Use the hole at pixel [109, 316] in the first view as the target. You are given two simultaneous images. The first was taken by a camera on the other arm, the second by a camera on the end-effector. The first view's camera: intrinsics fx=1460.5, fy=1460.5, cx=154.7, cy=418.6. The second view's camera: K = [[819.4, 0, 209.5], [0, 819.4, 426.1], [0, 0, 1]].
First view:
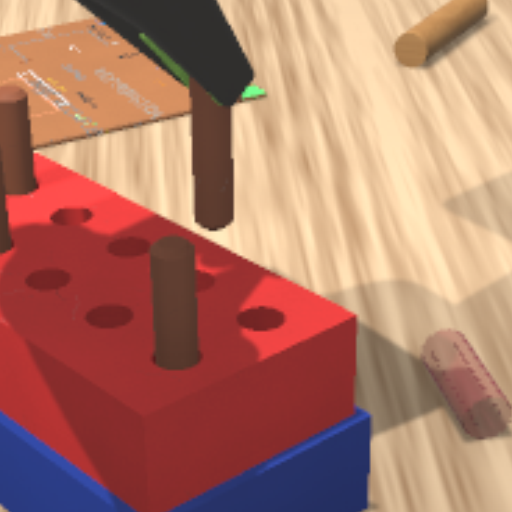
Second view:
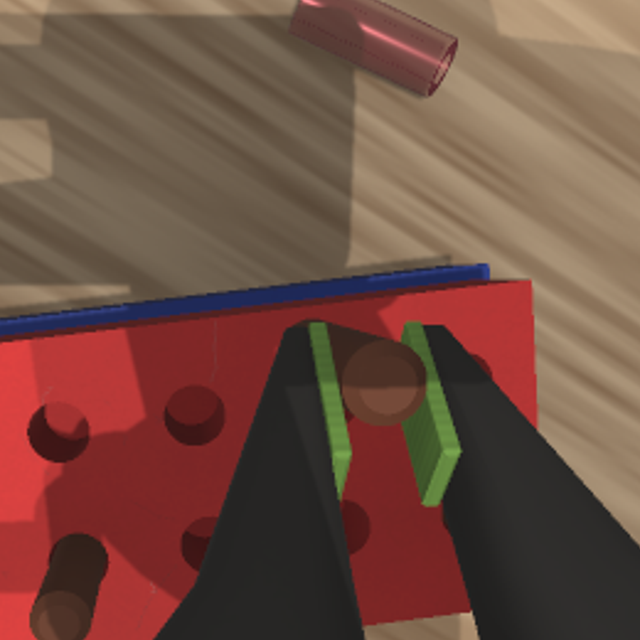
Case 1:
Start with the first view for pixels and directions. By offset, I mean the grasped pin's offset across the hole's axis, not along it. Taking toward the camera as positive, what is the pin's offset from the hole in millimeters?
-20.6 mm

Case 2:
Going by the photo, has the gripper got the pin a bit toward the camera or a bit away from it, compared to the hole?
A bit away from the camera, 20.6 mm.

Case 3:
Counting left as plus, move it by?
21.2 mm
